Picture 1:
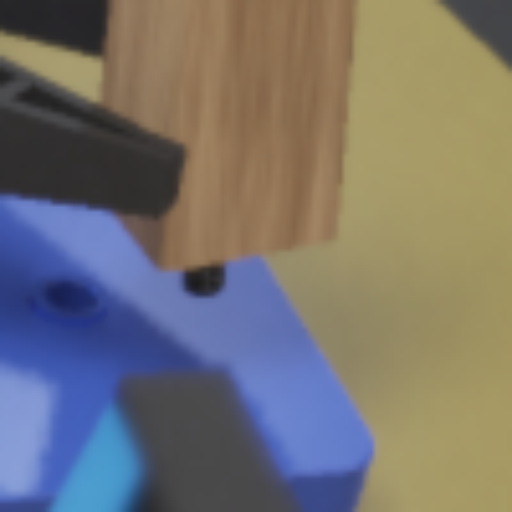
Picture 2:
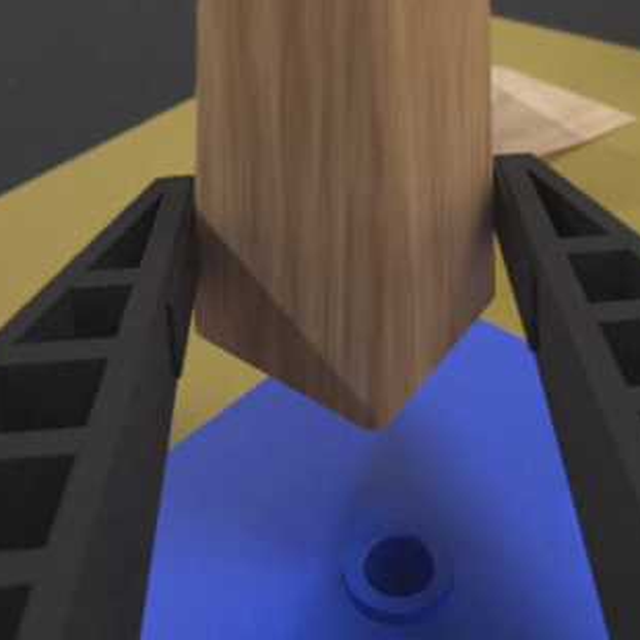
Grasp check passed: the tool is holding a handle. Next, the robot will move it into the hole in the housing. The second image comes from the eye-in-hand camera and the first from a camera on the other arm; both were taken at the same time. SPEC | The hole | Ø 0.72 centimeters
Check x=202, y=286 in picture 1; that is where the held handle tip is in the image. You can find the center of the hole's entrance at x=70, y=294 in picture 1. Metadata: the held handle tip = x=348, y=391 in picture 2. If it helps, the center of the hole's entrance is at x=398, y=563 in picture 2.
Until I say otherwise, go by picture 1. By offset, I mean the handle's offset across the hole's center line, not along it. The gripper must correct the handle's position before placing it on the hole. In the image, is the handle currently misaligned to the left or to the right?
To the right

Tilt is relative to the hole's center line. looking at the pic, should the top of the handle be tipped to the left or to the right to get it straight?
right

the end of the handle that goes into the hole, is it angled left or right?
right

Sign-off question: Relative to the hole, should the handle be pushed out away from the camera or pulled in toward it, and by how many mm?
Out away from the camera, 3 mm

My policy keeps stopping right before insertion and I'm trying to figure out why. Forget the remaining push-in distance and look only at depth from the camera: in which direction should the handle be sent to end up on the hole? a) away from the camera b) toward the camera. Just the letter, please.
a
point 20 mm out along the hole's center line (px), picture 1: x=89, y=167
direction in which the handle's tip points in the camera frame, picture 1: [0.02, 0.76, 0.65]
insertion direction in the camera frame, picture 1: [-0.06, 0.73, 0.68]
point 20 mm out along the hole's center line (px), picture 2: x=395, y=396
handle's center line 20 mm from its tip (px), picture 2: x=347, y=247
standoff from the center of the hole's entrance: 7 mm
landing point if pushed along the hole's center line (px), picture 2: x=350, y=440
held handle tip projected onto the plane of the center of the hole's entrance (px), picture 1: x=193, y=327

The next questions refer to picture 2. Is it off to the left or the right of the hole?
left

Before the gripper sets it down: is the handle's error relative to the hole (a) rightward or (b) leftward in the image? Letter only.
b
